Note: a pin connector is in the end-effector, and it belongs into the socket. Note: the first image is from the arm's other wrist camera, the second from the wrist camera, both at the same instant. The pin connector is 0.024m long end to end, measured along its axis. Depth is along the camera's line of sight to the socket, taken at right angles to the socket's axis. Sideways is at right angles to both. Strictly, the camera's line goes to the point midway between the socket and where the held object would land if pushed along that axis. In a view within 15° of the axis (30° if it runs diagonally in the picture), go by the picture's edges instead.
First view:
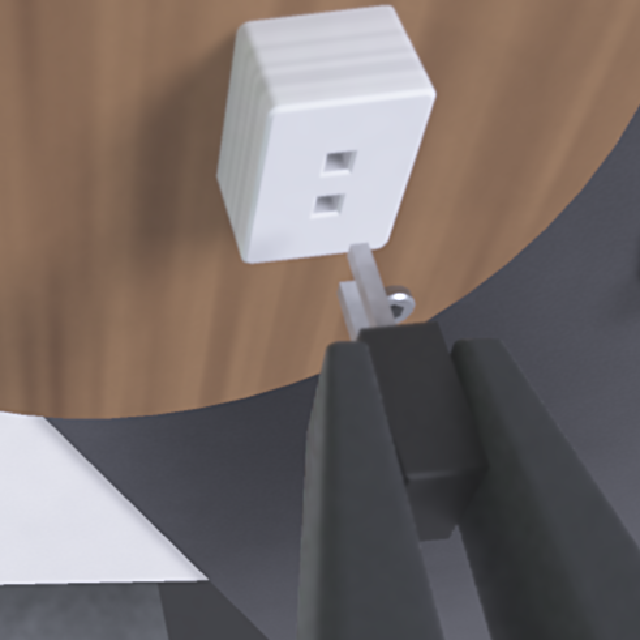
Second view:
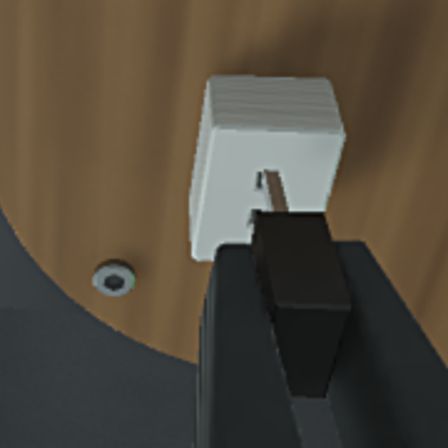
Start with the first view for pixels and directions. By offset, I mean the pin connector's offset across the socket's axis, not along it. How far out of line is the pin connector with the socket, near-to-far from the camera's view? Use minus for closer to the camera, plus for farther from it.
+4.6 mm
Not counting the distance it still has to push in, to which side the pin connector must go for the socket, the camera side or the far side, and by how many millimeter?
To the camera side, 4.6 mm.
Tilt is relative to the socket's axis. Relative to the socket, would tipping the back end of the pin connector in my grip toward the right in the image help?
Yes
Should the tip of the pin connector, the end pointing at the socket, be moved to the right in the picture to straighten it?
No
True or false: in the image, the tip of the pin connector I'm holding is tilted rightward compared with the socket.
True
